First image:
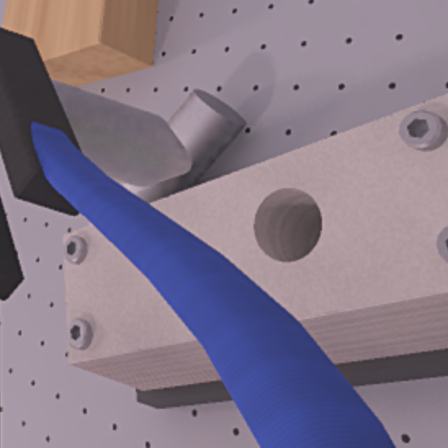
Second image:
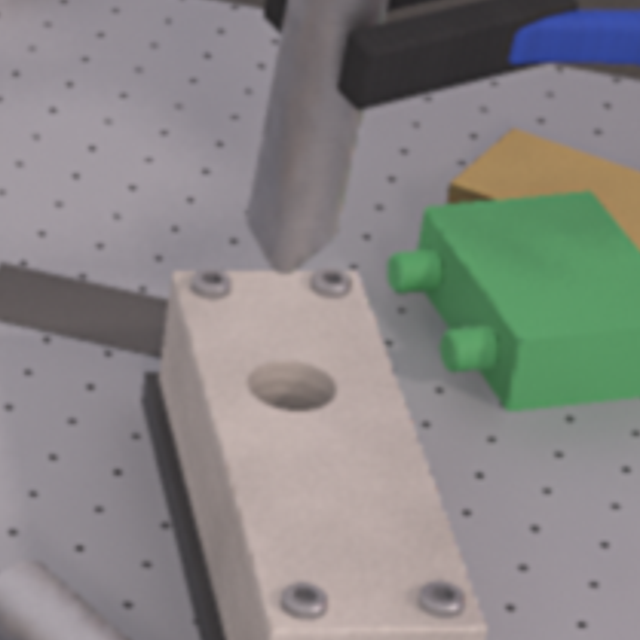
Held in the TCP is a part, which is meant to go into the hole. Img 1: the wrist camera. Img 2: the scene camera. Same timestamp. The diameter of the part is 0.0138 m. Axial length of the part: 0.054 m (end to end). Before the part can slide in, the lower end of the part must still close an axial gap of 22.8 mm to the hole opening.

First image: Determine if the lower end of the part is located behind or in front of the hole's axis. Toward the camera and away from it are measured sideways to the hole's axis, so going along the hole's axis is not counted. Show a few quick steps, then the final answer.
The first image: tip at (184, 163), hole at (286, 224)
The second image: tip at (283, 265), hole at (291, 385)
Let g be the gap along the axis, d the offset away from the first image's camera, and s the offset downward in the first image
s ≈ -3.1 mm
In the first image it looks 17.6 mm out along the axis: 0.68 g + 0.74 d + 0.01 s = 17.6
In the second image it looks 17.9 mm out along the axis: 0.83 g - 0.52 d - 0.21 s = 17.9
Solving: g = 22.7 mm, d = 3.0 mm
Final answer: Behind
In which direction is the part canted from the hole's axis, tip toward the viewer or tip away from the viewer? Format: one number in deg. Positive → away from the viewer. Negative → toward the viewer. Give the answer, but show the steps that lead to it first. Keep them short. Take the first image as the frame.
Tip at (184, 163)
20 mm back along its center line: (89, 131)
If it were straight, that would be at (96, 125)
The difference has a component of 4.7 px away from the viewer
At about 3.61 px/mm, that's 4.7 / 3.61 = 1.3 mm
Its rear end leans asin(1.3 / 20) = 4° that way, so its tip points toward the viewer
Final answer: -4
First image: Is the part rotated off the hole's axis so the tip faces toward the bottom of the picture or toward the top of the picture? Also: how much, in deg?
Up, 4°
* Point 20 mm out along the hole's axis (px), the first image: (202, 188)
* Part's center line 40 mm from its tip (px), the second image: (328, 47)
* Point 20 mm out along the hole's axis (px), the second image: (308, 278)
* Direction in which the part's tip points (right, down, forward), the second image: [-0.04, 0.73, 0.68]
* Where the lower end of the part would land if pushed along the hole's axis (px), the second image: (265, 388)
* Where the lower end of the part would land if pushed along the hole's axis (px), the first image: (279, 203)
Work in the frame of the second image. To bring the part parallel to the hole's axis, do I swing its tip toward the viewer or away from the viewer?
Toward
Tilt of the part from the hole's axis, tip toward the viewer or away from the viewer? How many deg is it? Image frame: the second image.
Away, 5°
